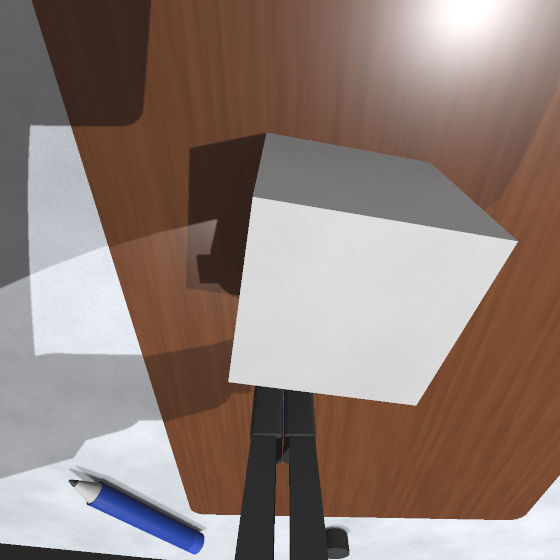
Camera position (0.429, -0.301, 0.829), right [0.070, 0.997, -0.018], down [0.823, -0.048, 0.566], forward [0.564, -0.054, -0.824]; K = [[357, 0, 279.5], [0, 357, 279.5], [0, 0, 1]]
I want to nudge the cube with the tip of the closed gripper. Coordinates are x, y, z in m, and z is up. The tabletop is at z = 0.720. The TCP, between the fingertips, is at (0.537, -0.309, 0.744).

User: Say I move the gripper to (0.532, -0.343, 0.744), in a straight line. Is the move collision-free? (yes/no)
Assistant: yes
